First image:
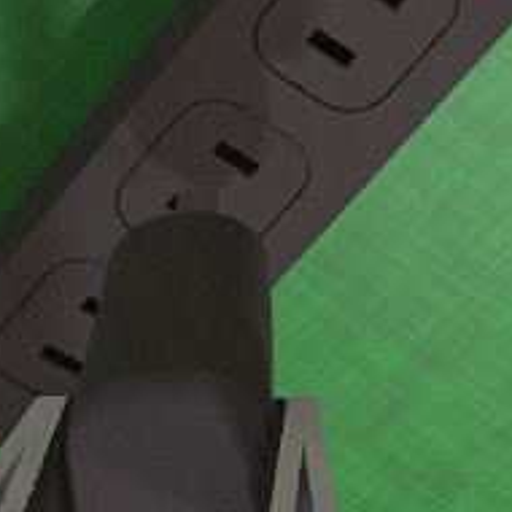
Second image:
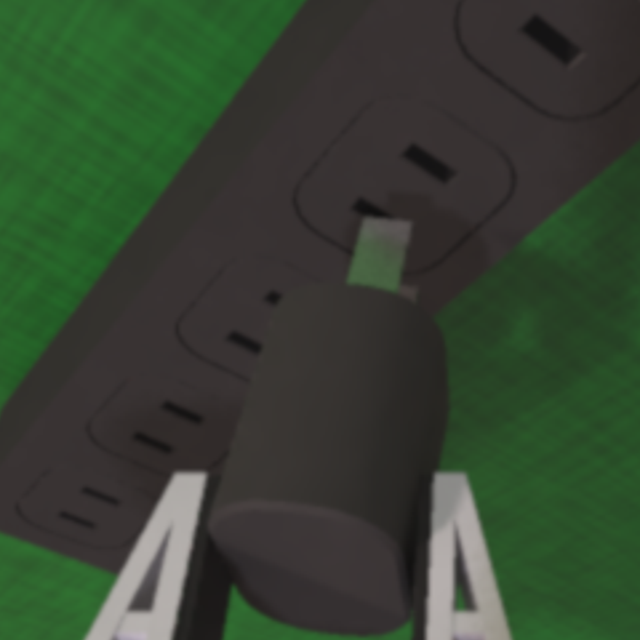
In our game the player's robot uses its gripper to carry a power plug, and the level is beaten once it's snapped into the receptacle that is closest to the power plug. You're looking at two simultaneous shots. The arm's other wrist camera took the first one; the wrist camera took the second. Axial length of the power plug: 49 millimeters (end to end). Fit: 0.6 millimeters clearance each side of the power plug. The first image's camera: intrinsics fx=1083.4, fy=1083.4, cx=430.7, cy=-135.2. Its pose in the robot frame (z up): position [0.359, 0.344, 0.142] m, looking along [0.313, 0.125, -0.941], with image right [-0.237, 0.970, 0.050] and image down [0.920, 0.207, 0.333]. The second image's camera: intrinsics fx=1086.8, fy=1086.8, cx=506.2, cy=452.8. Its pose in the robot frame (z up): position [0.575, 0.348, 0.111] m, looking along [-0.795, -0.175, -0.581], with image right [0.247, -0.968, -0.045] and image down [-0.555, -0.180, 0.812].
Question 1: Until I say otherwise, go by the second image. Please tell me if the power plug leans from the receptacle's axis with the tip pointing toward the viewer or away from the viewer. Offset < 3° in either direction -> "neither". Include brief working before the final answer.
If it were straight, the power plug would be seen about 45° from end-on
It's seen about 49° from end-on
Its rear end leans 49 - 45 = 4° away from the viewer, so its tip points toward the viewer
Answer: toward
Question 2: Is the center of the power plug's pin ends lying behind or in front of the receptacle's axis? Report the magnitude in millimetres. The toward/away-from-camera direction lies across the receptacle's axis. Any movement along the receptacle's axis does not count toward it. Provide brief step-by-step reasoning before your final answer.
The second image: tip at (393, 255), receptacle at (403, 193)
The first image: tip at (203, 229), receptacle at (212, 186)
Let g be the gap along the axis, d the offset away from the second image's camera, and s the offset to the right in the second image
s ≈ -0.1 mm
In the second image it looks 8.3 mm out along the axis: 0.66 g + 0.75 d = 8.3
In the first image it looks 6.2 mm out along the axis: 0.6 g - 0.8 d + 0.06 s = 6.2
Solving: g = 11.5 mm, d = 0.9 mm
Answer: 0.9 mm behind
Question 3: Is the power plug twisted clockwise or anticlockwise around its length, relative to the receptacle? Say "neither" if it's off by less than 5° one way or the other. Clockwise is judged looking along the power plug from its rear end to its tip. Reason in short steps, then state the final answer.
Across its tip, its midline runs from (370, 252) to (416, 257)
Matched to the receptacle, that would run from (374, 243) to (412, 266)
So it's rolled about 39° anticlockwise
Answer: anticlockwise
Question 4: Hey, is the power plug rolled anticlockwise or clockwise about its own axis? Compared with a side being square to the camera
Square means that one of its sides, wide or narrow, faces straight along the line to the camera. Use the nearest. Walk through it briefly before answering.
Across its tip, its midline runs from (370, 252) to (416, 257)
Square to the camera, that would run from (370, 249) to (415, 261)
So it's rolled about 14° anticlockwise
Answer: anticlockwise
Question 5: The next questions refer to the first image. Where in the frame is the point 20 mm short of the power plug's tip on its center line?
(192, 318)
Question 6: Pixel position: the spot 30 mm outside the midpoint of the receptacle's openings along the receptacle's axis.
(181, 322)
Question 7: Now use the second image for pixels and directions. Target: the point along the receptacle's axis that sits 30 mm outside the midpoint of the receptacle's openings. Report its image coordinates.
(379, 354)
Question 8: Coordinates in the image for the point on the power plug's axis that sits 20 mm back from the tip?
(364, 372)
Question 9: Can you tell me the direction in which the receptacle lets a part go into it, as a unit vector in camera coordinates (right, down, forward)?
[0.05, -0.81, 0.58]
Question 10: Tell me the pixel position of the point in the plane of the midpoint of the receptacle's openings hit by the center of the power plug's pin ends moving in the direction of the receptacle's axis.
(401, 197)
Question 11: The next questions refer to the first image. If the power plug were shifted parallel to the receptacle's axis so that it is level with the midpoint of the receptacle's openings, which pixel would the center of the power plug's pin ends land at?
(213, 182)
